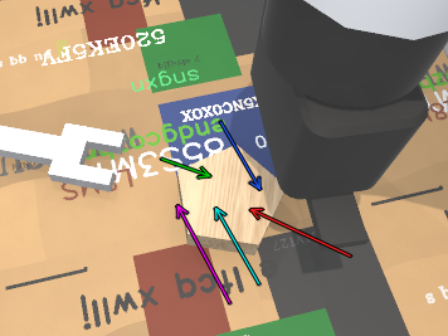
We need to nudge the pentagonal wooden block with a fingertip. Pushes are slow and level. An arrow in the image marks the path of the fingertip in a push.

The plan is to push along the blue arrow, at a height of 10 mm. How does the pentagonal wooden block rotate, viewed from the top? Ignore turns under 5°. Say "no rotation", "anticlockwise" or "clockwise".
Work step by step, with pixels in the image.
The push goes from (220, 121) to (259, 188).
In the image, it goes mostly down.
The center of mass is at (228, 201).
The push's line passes right of the center of mass.
Pushing down, right of the center of mass, turns it clockwise.
Answer: clockwise
